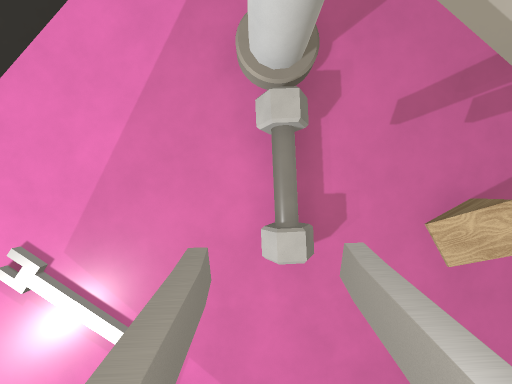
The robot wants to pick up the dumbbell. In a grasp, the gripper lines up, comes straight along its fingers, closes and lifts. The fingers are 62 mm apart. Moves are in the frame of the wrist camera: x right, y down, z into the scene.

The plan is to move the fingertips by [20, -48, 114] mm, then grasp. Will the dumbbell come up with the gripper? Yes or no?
No

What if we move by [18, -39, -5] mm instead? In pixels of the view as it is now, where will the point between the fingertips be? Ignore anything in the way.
[316, 178]

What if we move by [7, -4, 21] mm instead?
[284, 243]

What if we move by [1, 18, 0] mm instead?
[277, 300]

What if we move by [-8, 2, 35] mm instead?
[258, 247]
